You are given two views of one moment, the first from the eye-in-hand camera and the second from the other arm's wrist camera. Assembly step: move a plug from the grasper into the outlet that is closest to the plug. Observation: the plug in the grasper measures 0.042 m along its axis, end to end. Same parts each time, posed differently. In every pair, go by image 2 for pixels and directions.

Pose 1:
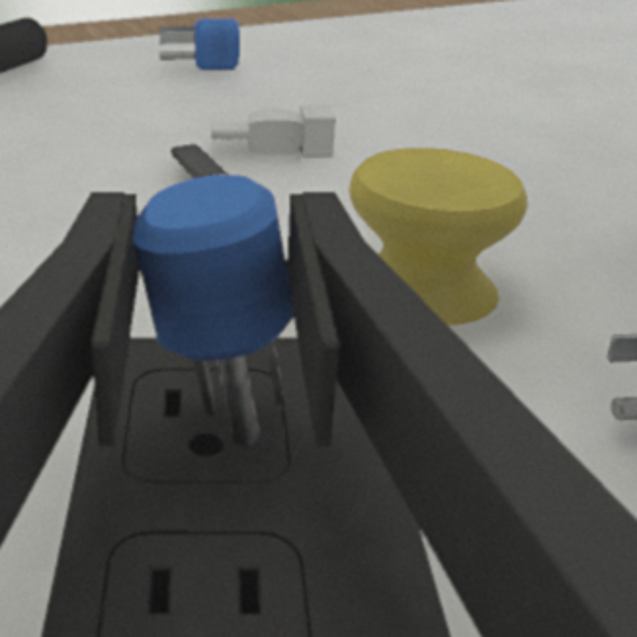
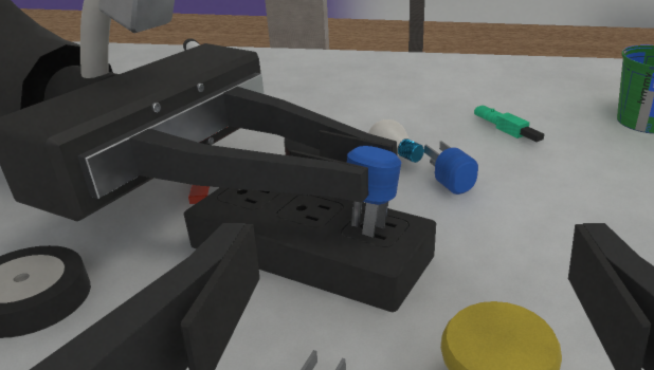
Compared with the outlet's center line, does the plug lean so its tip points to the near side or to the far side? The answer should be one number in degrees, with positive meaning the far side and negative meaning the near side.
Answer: -8
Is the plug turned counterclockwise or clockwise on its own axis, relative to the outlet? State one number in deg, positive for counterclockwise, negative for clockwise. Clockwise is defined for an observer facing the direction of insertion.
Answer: 0
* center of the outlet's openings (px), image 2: (375, 227)
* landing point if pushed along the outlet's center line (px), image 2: (364, 233)
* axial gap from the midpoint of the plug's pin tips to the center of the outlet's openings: 3.0 mm

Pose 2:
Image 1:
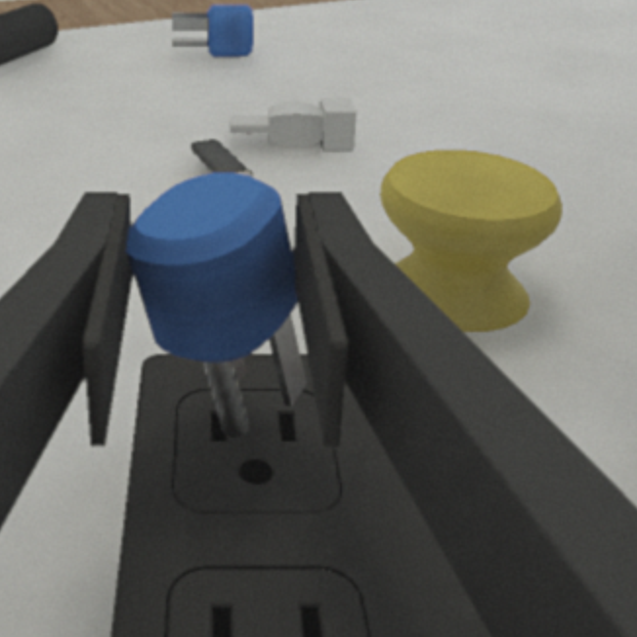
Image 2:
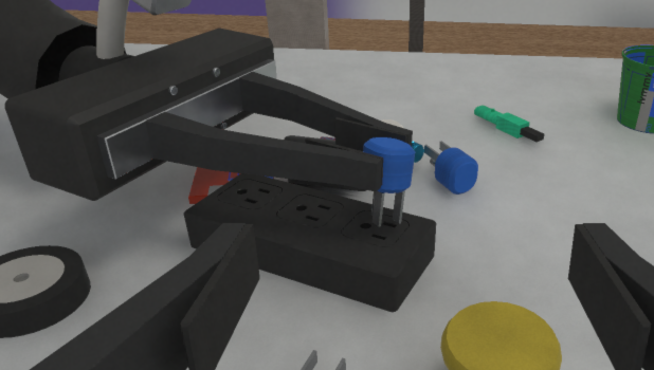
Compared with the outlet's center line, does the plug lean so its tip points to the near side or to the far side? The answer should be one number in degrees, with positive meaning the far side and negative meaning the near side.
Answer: -11
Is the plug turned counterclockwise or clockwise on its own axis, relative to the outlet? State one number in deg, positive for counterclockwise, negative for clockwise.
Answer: -31
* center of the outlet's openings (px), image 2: (375, 227)
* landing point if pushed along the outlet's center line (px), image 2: (381, 229)
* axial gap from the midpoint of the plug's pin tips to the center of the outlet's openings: 5.9 mm

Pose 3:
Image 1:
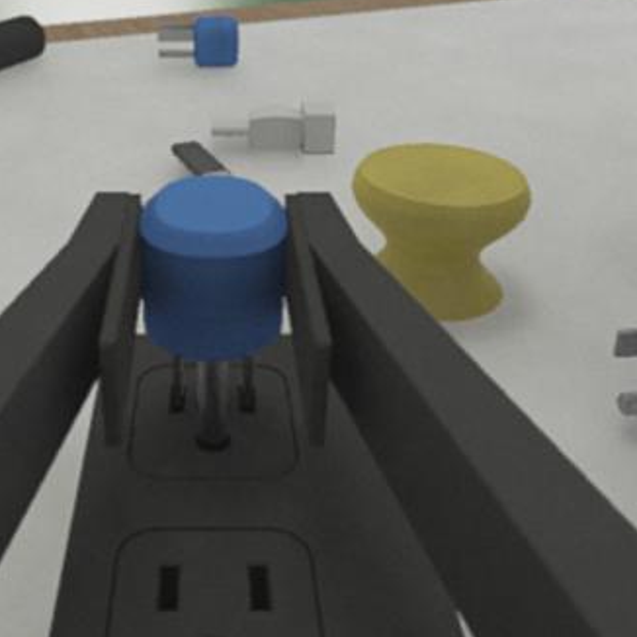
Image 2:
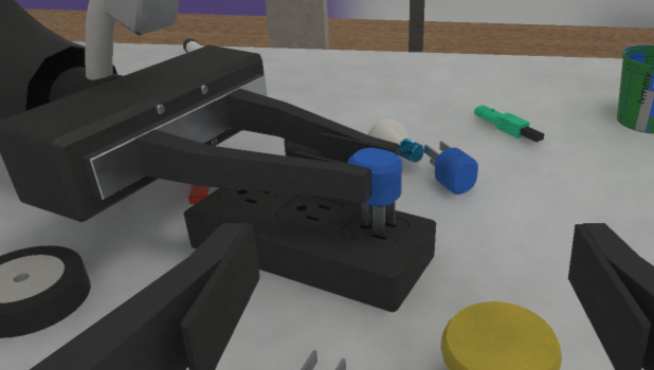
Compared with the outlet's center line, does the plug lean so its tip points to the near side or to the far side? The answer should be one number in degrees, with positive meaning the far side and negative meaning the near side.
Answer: 0
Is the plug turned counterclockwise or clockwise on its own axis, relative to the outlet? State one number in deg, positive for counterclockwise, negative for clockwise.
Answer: 0
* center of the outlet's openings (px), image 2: (375, 227)
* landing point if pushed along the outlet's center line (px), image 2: (375, 227)
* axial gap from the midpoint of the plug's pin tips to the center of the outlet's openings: 0.6 mm

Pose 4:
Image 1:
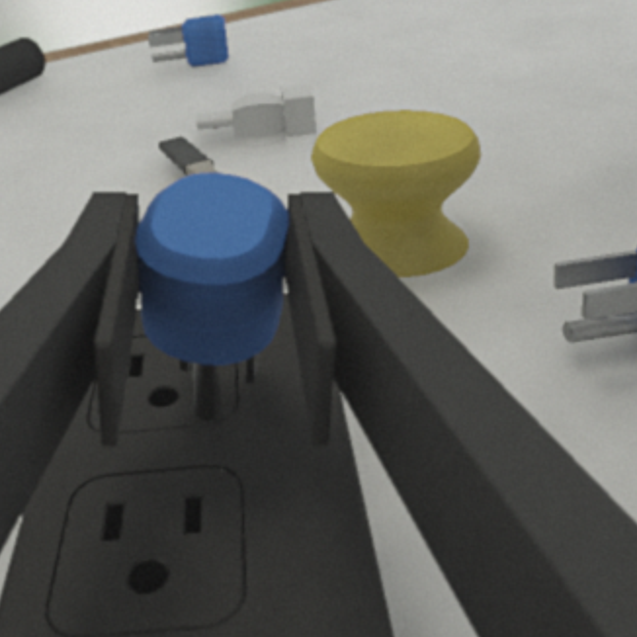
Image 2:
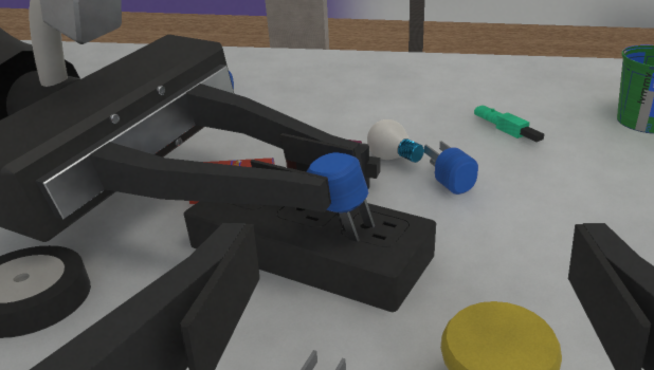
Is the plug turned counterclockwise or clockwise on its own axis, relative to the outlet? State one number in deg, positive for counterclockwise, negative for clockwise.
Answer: -14
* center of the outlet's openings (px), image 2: (375, 227)
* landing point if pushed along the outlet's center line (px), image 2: (355, 234)
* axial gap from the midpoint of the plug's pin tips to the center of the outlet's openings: 1.8 mm
